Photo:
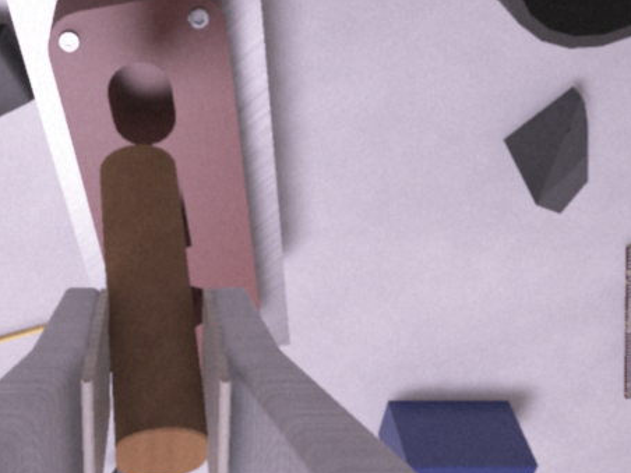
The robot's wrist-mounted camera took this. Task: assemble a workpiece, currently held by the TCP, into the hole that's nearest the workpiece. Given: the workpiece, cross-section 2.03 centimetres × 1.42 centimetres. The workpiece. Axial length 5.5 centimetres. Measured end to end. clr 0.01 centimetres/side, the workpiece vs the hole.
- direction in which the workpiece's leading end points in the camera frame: [-0.08, -0.85, 0.53]
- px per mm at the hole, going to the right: 4.5
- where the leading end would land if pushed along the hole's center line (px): [137, 89]

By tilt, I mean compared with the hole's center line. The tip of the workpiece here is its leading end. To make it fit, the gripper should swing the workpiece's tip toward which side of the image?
Right

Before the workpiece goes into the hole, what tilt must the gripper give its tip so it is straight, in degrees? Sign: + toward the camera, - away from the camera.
-17.2°

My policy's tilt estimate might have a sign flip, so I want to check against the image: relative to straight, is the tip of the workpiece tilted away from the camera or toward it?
The tip is tilted toward the camera.

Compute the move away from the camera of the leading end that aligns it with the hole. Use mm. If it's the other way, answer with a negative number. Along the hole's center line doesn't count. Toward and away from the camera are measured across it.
+3.9
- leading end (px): [137, 180]
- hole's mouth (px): [142, 105]

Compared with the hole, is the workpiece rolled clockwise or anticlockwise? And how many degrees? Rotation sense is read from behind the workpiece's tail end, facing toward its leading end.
9.8° clockwise
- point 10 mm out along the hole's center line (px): [142, 127]
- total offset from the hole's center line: 4.1 mm
